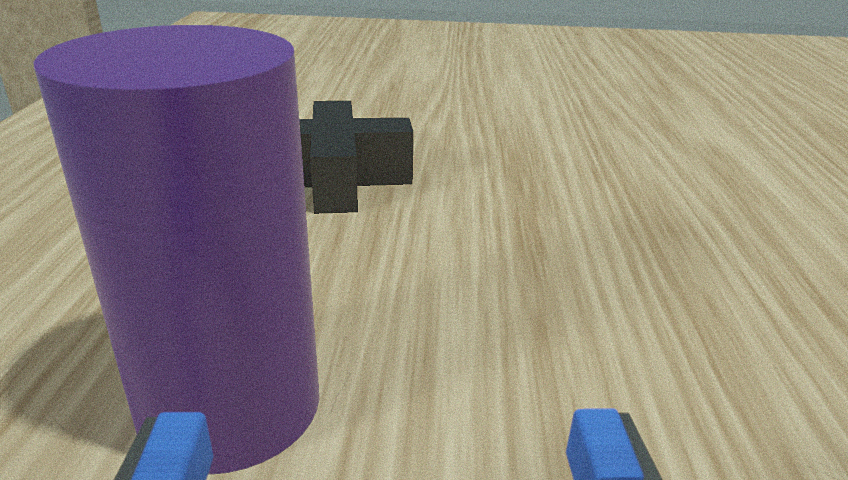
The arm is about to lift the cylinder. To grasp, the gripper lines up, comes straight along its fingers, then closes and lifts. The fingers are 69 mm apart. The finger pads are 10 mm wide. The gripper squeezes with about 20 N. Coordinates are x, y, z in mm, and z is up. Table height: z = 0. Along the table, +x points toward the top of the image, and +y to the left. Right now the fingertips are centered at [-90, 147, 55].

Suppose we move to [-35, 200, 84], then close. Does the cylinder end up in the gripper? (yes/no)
yes

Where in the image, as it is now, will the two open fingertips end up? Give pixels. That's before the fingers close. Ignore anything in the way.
[39, 169] and [327, 172]

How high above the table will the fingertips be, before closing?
84 mm

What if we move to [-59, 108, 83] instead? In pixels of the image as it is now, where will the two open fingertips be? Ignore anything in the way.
[419, 232] and [739, 233]

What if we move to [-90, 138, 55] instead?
[258, 436] and [615, 432]
